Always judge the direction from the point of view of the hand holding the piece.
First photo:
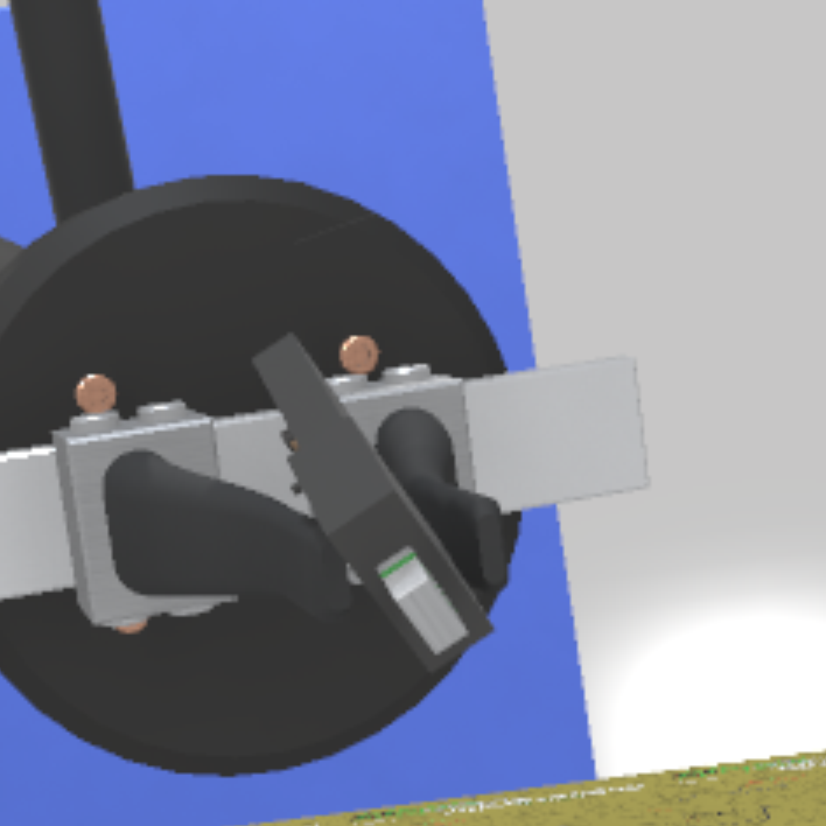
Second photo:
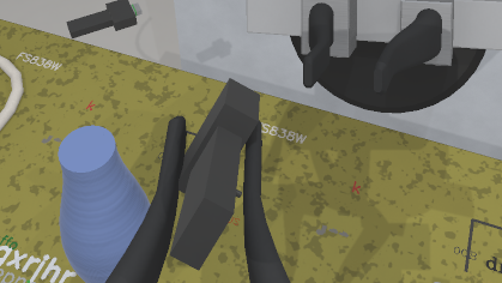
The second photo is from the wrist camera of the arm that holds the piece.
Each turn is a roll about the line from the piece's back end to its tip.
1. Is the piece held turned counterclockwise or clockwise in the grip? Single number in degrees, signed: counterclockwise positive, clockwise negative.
-29
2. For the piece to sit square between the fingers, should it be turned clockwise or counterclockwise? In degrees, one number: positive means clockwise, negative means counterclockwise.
-29
